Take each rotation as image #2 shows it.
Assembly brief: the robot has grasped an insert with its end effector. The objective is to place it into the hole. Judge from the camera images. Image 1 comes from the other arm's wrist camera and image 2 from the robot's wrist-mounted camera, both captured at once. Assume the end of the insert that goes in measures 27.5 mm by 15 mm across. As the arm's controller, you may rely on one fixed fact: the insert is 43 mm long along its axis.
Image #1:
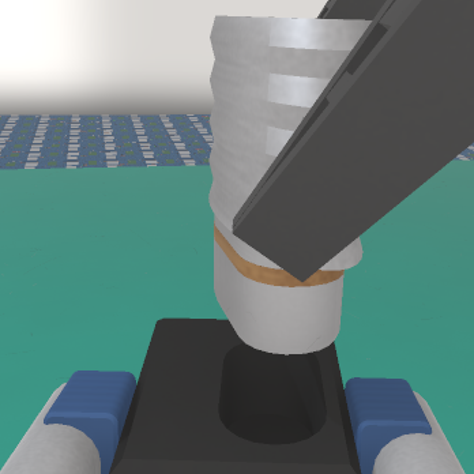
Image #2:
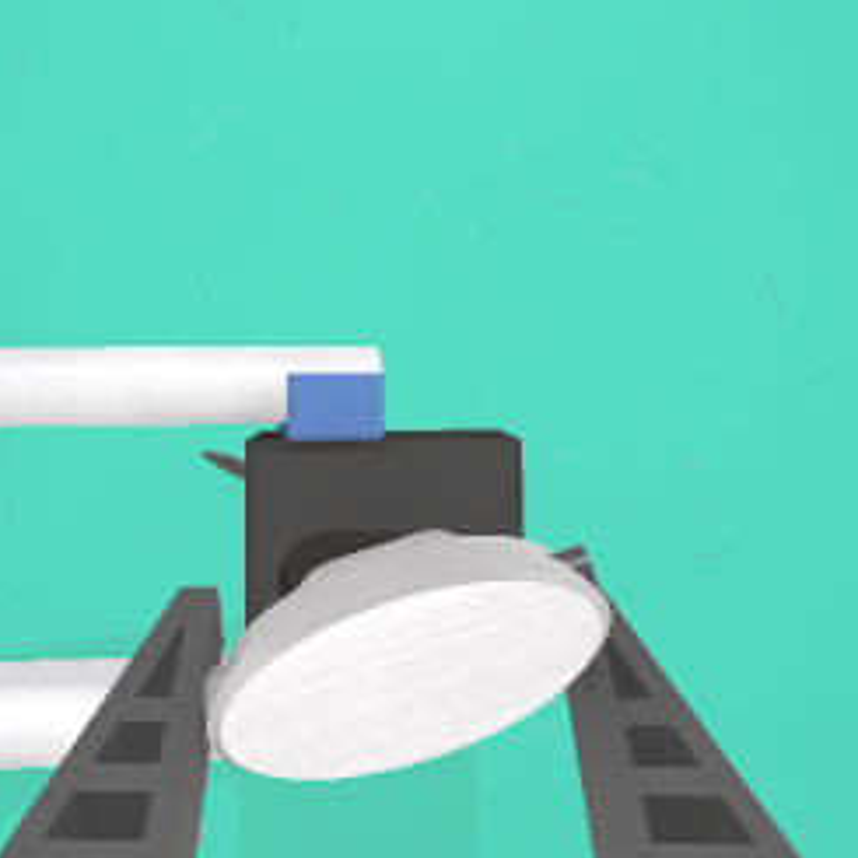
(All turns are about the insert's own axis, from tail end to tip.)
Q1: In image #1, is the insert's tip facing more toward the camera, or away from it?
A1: Away
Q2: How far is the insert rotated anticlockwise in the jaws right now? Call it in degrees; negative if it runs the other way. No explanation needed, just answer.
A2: +17
